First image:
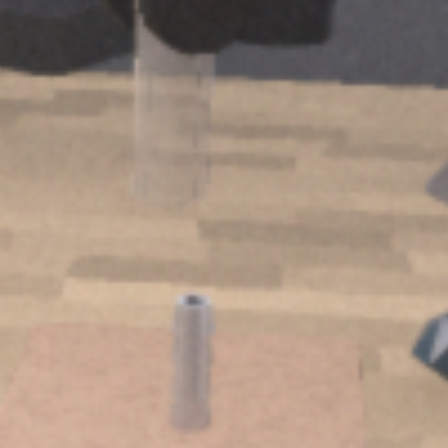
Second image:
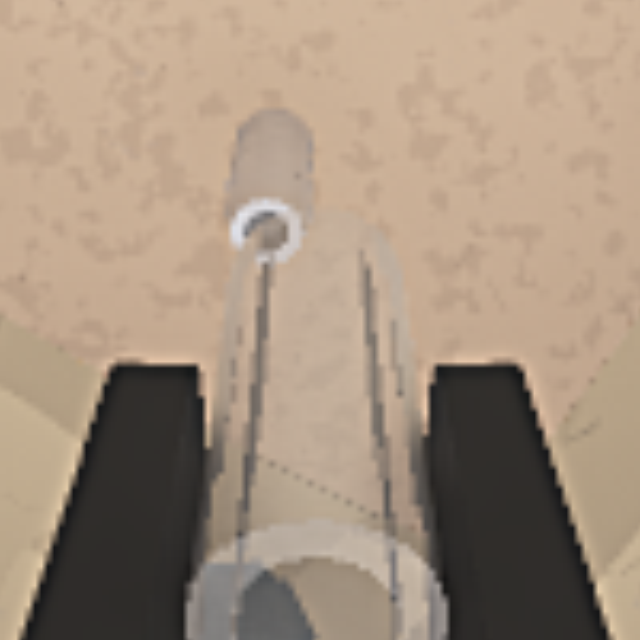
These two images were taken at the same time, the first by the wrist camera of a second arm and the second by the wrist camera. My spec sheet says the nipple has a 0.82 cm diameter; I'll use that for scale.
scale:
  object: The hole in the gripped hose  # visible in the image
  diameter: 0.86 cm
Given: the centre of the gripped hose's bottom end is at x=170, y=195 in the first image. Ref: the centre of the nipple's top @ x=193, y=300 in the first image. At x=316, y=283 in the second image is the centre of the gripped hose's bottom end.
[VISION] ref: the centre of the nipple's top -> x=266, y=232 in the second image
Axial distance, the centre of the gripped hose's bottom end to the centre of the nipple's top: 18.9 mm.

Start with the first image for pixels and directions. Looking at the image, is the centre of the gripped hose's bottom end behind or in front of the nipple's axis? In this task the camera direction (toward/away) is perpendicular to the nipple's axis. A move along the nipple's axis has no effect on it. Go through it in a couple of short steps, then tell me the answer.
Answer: The first image: leading end at x=170, y=195, nipple at x=193, y=300
The second image: leading end at x=316, y=283, nipple at x=266, y=232
Let g be the gap along the axis, d the offset away from the first image's camera, and s the offset to the right in the first image
s ≈ -4.9 mm
In the first image it looks 18.4 mm out along the axis: 0.93 g + 0.38 d = 18.4
In the second image it looks 4.1 mm across the axis (right is positive): 0.92 d - 0.39 s = 4.1
Solving: g = 18.8 mm, d = 2.4 mm
=> Behind
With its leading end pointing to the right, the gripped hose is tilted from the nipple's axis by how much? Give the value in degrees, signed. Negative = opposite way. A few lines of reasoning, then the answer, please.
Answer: Leading end at x=170, y=195
20 mm back along its center line: x=173, y=83
If it were straight, that would be at x=173, y=83
The difference has a component of 0.0 px to the left
At about 5.8 px/mm, that's 0.0 / 5.8 = 0.0 mm
Its tail end leans asin(0.0 / 20) = 0° that way
=> 0
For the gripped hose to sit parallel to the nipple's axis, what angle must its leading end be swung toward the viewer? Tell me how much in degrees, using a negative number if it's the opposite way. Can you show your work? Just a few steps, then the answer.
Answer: If it were straight, the gripped hose would be seen about 71° from end-on
It's seen about 71° from end-on
Its tail end leans 71 - 71 = 0°
=> 0
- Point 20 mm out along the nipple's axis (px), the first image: x=198, y=195
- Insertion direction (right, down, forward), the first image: [-0.03, 0.88, 0.48]
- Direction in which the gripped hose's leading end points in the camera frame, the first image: [-0.03, 0.88, 0.48]
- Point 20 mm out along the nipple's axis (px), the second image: x=258, y=326
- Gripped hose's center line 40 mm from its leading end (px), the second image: x=316, y=573
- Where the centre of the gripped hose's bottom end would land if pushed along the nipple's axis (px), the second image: x=316, y=198
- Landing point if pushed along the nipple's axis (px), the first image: x=167, y=295
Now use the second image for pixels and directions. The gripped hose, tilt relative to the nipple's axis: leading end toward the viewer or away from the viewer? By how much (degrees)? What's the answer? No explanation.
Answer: 0 deg
